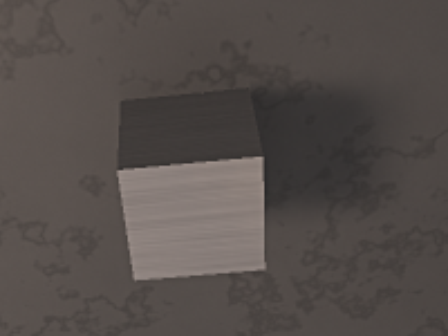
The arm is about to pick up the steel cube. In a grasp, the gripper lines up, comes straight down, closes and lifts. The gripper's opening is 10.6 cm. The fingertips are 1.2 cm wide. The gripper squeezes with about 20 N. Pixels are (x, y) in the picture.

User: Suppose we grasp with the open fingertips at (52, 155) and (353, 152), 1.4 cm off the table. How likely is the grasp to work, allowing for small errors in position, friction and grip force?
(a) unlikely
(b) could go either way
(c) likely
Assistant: c
